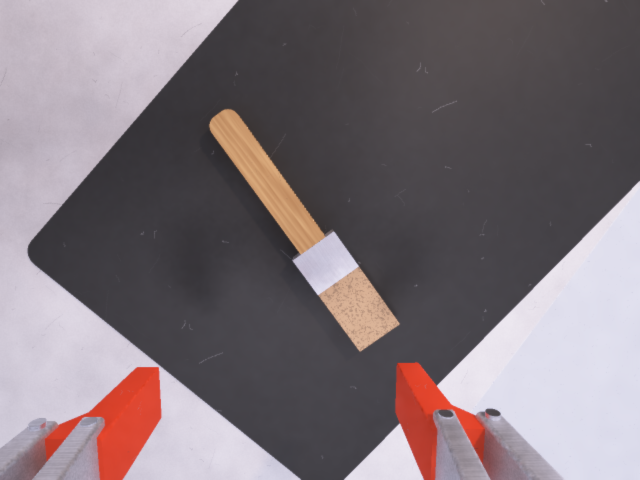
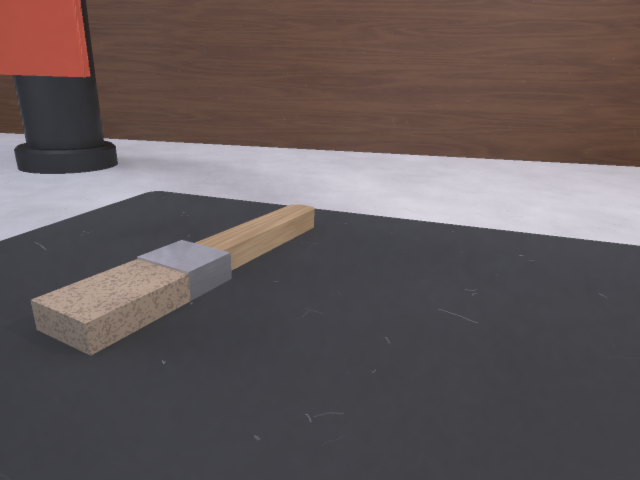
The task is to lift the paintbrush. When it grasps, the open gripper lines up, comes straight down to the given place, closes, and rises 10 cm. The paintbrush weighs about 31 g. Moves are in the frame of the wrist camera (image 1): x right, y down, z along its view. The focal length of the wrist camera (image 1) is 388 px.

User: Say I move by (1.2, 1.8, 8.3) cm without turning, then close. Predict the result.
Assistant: The fingers miss it, and close on air.

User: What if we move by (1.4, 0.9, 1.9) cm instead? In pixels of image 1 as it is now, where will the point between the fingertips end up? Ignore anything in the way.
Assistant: (314, 392)

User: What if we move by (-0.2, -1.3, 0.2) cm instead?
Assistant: (276, 357)
